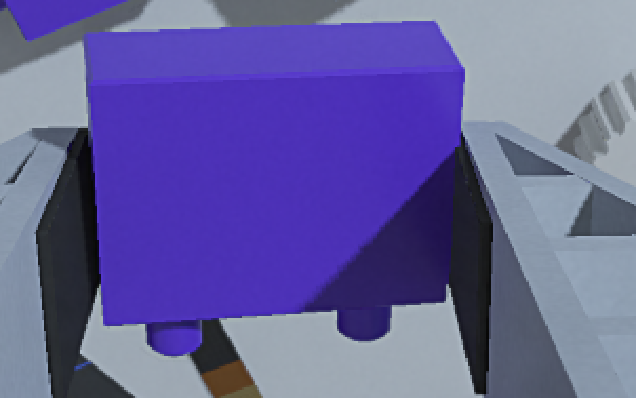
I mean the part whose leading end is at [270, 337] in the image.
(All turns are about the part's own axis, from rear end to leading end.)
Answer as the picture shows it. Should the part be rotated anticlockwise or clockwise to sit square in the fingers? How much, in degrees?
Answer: Clockwise, 9 deg
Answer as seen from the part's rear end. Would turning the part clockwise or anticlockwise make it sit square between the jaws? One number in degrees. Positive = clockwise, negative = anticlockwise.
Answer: +9
